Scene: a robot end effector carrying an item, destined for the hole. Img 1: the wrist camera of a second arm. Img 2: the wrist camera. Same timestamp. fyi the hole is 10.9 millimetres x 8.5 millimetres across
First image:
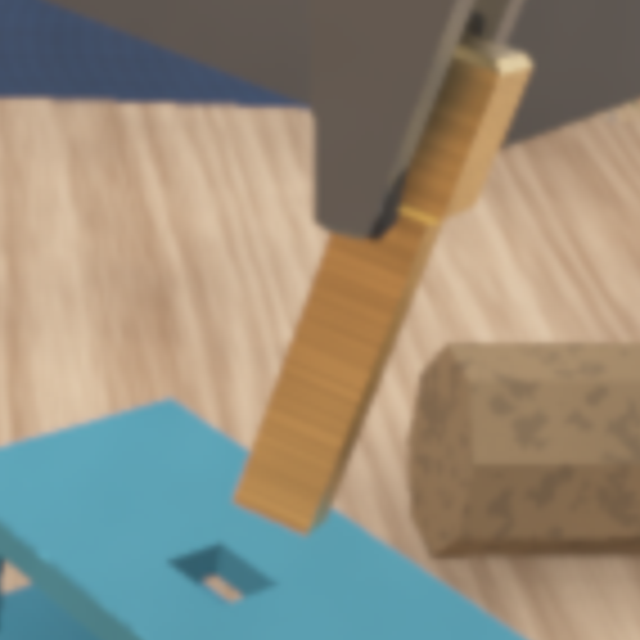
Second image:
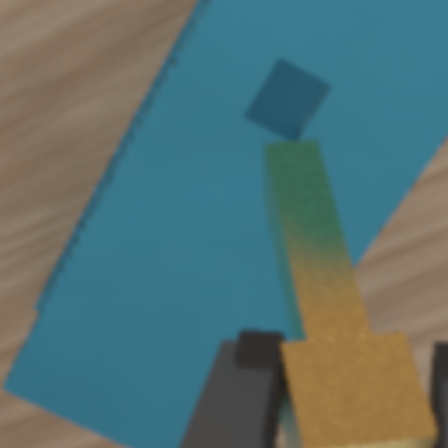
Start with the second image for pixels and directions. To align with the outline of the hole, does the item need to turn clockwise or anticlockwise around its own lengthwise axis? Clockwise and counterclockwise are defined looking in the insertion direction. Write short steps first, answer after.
Across its tip, its midline runs from (263, 171) to (316, 167)
Matched to the hole, that would run from (266, 161) to (313, 177)
So it's rolled about 27° anticlockwise
=> Clockwise

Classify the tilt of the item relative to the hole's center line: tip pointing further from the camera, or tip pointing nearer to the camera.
Nearer

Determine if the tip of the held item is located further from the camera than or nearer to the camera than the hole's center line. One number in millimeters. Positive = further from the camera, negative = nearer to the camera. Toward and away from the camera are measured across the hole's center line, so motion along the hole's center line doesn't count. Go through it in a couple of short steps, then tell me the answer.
The second image: tip at (290, 169), hole at (287, 101)
The first image: tip at (279, 512), hole at (221, 572)
Let g be the gap along the axis, d the offset away from the second image's camera, and s the offset to the right in the second image
s ≈ 1.9 mm
In the second image it looks 8.9 mm out along the axis: 0.47 g + 0.88 d - 0.01 s = 8.9
In the first image it looks 7.7 mm out along the axis: 0.85 g - 0.23 d + 0.47 s = 7.7
Solving: g = 9.4 mm, d = 5.1 mm
=> 5.1

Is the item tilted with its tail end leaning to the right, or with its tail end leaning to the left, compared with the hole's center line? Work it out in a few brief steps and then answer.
Tip at (290, 169)
30 mm back along its center line: (329, 330)
If it were straight, that would be at (270, 305)
The difference has a component of 62.7 px to the right
At about 8.81 px/mm, that's 62.7 / 8.81 = 7.1 mm
Its tail end leans asin(7.1 / 30) = 14° that way, so its tip points to the left
=> Right
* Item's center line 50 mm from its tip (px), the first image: (447, 68)
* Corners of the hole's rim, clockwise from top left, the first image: (165, 560), (220, 542), (278, 585), (222, 604)
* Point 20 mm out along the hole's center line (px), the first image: (244, 420)
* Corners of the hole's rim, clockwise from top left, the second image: (279, 56), (333, 85), (295, 144), (242, 117)
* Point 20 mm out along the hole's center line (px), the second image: (274, 175)
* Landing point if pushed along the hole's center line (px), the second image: (295, 135)
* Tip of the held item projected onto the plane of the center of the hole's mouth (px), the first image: (267, 581)

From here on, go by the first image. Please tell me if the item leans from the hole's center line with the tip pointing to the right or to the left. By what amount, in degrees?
Left, 11°
